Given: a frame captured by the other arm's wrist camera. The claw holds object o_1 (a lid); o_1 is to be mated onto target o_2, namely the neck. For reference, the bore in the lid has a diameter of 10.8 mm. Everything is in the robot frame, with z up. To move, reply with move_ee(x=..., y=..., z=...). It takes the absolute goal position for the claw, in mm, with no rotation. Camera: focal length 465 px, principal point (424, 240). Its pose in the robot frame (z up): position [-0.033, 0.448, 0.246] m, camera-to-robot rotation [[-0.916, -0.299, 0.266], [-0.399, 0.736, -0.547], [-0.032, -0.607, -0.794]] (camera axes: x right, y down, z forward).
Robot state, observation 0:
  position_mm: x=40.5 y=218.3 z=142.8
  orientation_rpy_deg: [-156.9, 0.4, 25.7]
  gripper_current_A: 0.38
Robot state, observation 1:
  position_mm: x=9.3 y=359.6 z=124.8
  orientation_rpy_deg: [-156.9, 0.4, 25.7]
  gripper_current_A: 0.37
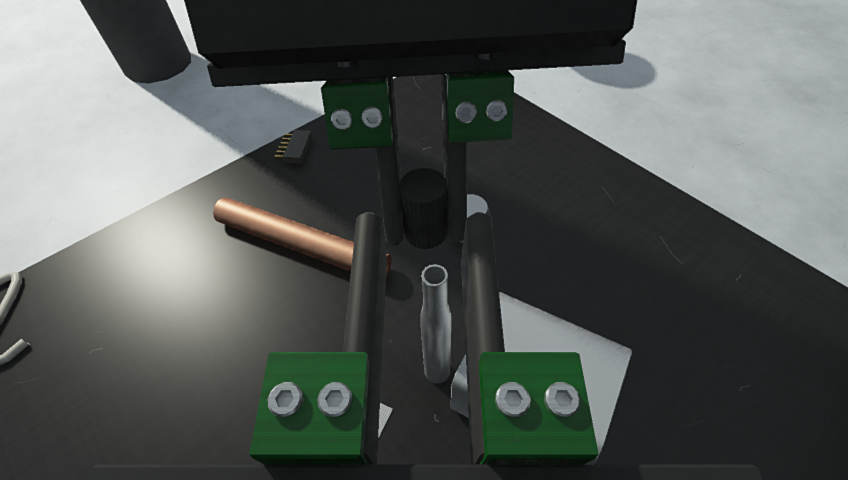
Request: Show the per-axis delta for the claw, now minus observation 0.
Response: x=-31.2 y=141.3 z=-18.0
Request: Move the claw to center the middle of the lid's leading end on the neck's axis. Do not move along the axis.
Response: move_ee(x=6.8, y=358.7, z=124.8)
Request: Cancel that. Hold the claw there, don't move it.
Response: move_ee(x=9.3, y=359.6, z=124.8)
